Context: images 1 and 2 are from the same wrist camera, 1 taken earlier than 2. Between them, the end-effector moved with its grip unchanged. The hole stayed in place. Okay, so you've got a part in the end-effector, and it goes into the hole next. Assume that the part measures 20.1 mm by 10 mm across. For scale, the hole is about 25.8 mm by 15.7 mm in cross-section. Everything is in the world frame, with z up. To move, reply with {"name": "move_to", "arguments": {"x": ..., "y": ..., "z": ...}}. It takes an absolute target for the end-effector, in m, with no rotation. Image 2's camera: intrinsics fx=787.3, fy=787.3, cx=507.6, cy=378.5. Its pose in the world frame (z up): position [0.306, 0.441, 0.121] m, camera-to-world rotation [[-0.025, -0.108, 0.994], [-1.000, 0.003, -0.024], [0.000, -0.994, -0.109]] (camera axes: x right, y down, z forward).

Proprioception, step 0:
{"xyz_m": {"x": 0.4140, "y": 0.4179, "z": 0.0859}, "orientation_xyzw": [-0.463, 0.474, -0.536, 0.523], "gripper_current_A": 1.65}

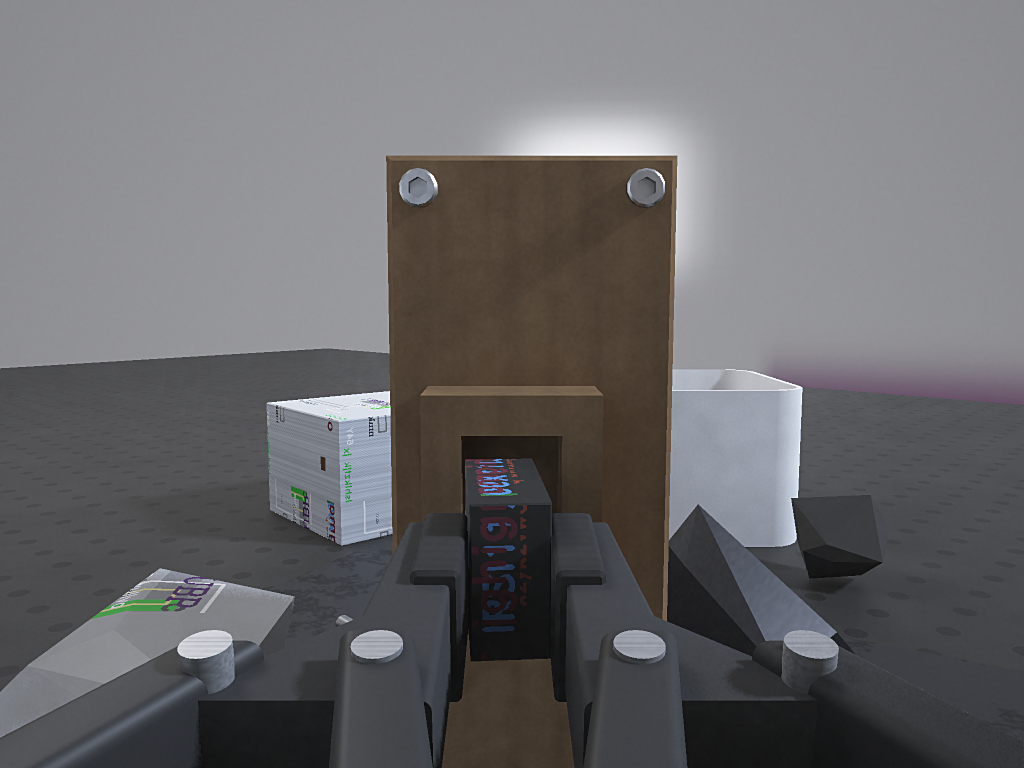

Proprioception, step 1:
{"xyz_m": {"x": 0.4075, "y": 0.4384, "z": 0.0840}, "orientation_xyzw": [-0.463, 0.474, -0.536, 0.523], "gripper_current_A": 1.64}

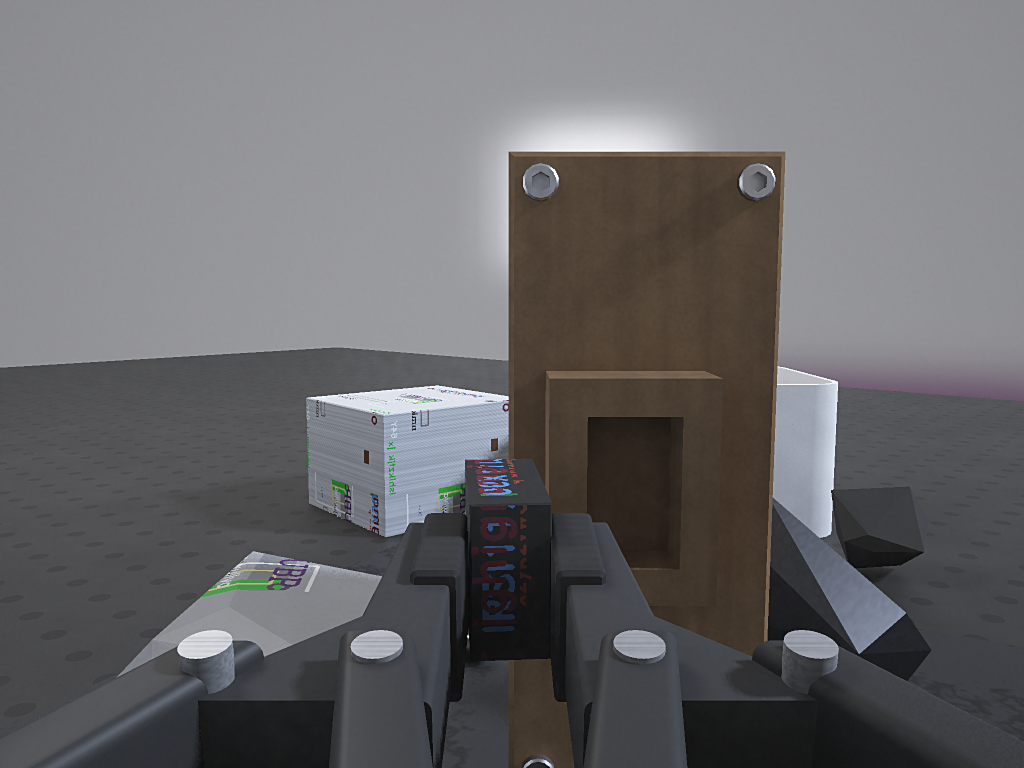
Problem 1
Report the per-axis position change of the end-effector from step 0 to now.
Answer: {"x": -0.0065, "y": 0.0205, "z": -0.0019}
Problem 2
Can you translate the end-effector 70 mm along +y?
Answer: {"name": "move_to", "arguments": {"x": 0.4075, "y": 0.5084, "z": 0.0840}}
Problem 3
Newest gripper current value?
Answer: 1.64 A
